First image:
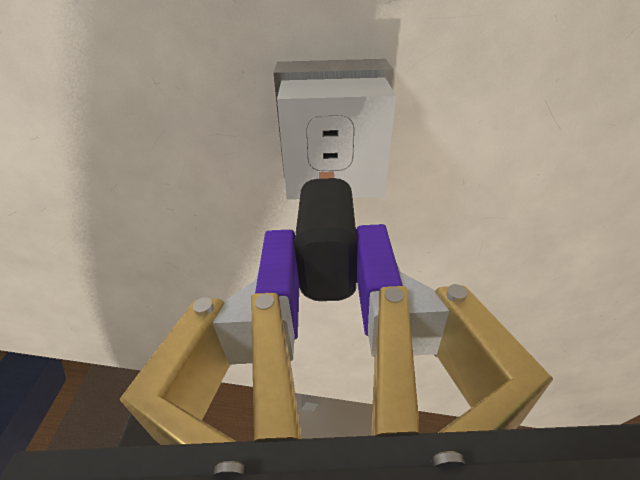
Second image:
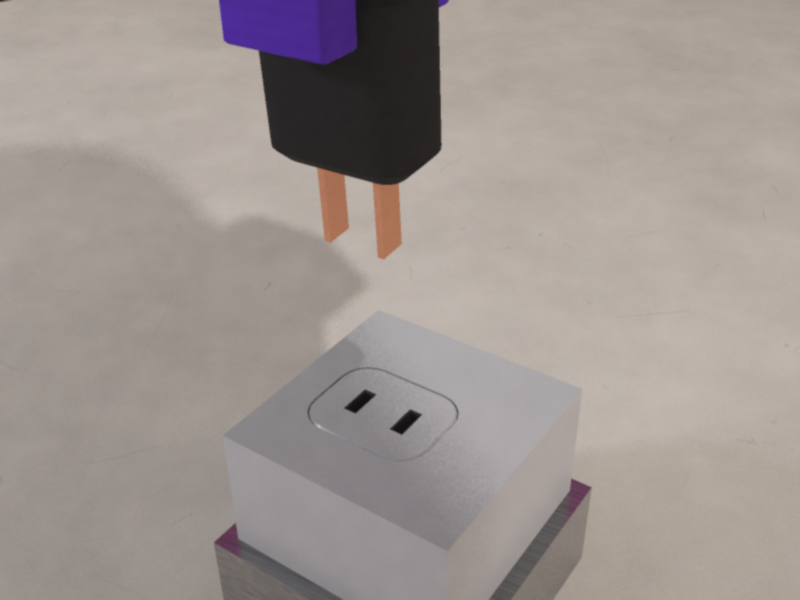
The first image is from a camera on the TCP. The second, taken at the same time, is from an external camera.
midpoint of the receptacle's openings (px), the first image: [330, 144]
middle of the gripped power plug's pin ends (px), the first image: [327, 186]
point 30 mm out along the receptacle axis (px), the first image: [333, 171]
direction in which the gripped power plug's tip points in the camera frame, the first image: [0.02, -0.63, 0.78]
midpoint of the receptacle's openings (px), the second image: [382, 411]
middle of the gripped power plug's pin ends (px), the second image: [363, 244]
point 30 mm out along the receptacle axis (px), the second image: [380, 301]
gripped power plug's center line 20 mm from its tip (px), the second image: [356, 152]
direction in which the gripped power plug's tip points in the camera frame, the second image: [0.04, 0.82, 0.58]
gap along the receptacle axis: 45.1 mm
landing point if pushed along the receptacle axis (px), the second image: [369, 417]
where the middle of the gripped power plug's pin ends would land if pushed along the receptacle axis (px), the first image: [324, 142]
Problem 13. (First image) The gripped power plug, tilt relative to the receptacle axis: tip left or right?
right
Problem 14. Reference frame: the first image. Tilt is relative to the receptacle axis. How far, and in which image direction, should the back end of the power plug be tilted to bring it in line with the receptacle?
2° to the right
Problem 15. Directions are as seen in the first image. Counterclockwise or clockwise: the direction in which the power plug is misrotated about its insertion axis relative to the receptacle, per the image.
counterclockwise
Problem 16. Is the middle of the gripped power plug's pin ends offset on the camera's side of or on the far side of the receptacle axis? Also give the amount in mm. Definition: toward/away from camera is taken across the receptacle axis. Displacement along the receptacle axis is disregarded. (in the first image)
1.6 mm to the camera's side
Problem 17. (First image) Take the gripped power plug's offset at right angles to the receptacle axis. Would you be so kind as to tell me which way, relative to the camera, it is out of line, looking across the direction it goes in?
Toward the camera
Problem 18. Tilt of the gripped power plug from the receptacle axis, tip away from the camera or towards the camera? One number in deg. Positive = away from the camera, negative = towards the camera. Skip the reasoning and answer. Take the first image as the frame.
+1
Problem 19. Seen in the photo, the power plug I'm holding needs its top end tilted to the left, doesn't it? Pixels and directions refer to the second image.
No
